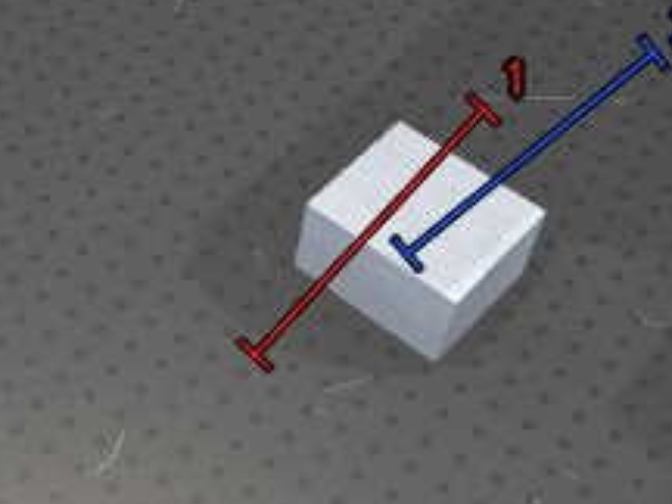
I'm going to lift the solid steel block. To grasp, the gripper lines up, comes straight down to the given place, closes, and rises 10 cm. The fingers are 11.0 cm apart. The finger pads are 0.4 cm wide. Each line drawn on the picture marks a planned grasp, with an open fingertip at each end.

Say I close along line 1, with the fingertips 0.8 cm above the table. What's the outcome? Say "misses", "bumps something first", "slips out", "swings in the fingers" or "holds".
holds
